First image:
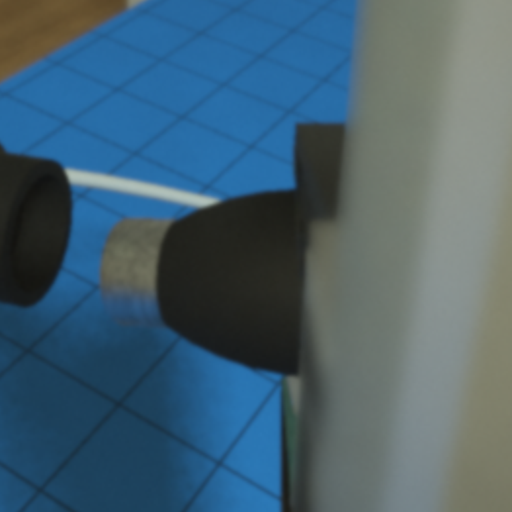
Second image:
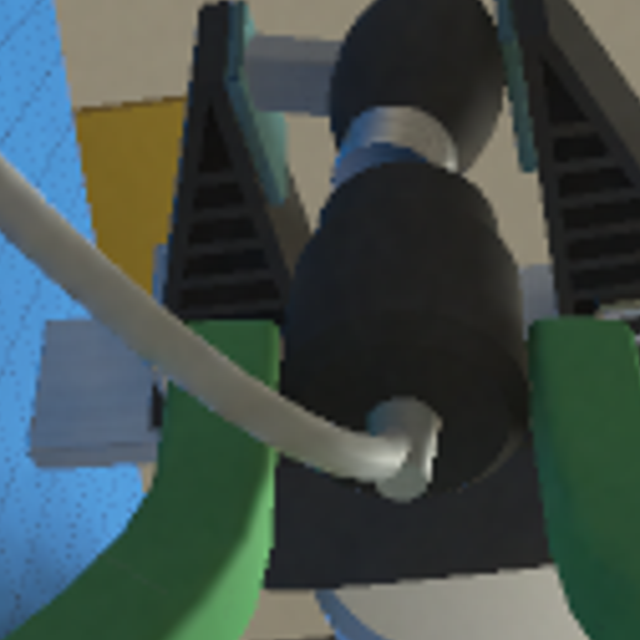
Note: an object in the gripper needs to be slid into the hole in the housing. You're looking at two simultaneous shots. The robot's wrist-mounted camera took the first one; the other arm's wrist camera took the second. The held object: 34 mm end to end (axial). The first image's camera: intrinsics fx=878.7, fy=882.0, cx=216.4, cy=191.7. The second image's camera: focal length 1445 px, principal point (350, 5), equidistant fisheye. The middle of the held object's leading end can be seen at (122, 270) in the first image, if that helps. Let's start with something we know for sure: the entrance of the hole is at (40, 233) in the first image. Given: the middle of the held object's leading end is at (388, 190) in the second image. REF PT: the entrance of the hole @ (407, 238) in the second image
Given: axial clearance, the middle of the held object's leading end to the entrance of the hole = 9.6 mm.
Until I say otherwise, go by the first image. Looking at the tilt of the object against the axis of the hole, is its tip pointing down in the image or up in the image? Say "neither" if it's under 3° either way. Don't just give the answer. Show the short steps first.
Tip at (122, 270)
10 mm back along its center line: (213, 276)
If it were straight, that would be at (214, 287)
The difference has a component of 11.3 px up in the image
At about 10.03 px/mm, that's 11.3 / 10.03 = 1.1 mm
Its tail end leans asin(1.1 / 10) = 6° that way, so its tip points down in the image
Answer: down

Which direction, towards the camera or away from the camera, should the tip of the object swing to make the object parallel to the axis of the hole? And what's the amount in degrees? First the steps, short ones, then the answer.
If it were straight, the object would be seen about 70° from end-on
It's seen about 66° from end-on
Its tail end leans 70 - 66 = 4° towards the camera, so its tip points away from the camera
Answer: towards, 4°

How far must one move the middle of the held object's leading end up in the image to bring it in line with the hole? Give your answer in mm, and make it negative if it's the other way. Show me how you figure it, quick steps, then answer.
Tip at (122, 270), hole at (40, 233)
Gap along the axis ≈ 9.6 mm
Pushed straight in, it lands at (38, 254)
Its miss has a component of 21.2 px down in the image
Scale that way ≈ 9.48 px/mm
Offset = 21.2 / 9.48 = 2.2 mm
Answer: 2.2

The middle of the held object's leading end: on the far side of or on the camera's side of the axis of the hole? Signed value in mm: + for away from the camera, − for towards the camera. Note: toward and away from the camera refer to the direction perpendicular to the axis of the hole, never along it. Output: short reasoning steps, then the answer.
The first image: tip at (122, 270), hole at (40, 233)
The second image: tip at (388, 190), hole at (407, 238)
Let g be the gap along the axis, d the offset away from the first image's camera, and s the offset downward in the first image
s ≈ 2.2 mm
In the first image it looks 8.9 mm out along the axis: 0.91 g + 0.43 d - 0.01 s = 8.9
In the second image it looks -1.9 mm across the axis (right is positive): -0.75 d - 0.66 s = -1.9
Solving: g = 9.5 mm, d = 0.6 mm
Answer: 0.6
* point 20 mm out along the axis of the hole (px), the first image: (220, 266)
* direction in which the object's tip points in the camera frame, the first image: [-0.95, -0.03, 0.32]
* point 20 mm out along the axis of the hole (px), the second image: (409, 121)
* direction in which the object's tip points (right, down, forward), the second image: [-0.18, 0.46, -0.87]
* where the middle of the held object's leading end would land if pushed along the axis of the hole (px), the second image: (385, 250)

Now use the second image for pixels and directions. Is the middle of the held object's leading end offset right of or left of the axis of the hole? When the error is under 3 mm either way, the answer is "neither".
neither

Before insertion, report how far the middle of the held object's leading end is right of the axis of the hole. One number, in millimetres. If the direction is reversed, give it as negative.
-1.8
